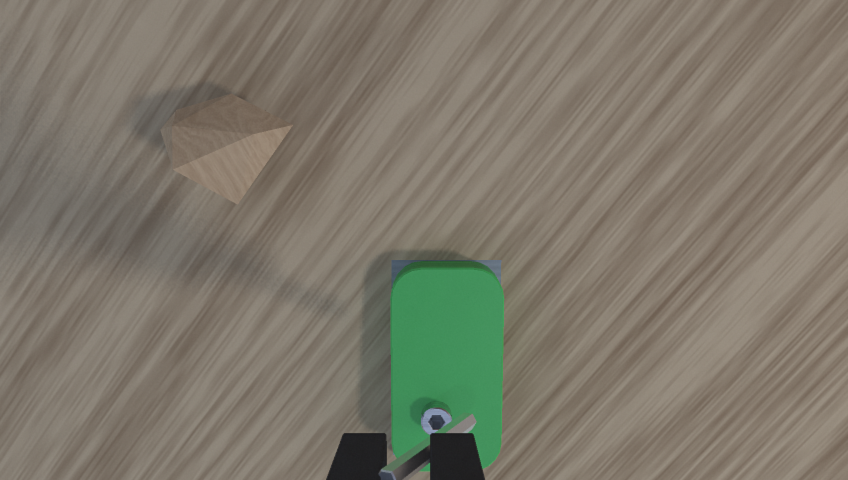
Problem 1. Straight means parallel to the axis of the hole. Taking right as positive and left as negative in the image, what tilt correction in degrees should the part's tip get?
-20°
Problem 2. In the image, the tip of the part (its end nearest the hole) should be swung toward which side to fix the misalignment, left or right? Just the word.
left
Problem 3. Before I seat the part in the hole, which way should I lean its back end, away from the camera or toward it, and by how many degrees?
Away from the camera, by 12 degrees.
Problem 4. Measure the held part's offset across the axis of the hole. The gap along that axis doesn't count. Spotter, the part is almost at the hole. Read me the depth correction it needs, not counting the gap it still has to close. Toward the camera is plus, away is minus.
-15.5 mm
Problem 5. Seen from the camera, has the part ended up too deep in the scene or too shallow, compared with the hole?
Too shallow
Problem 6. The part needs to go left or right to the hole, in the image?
Left
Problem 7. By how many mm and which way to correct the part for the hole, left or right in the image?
9.3 mm left
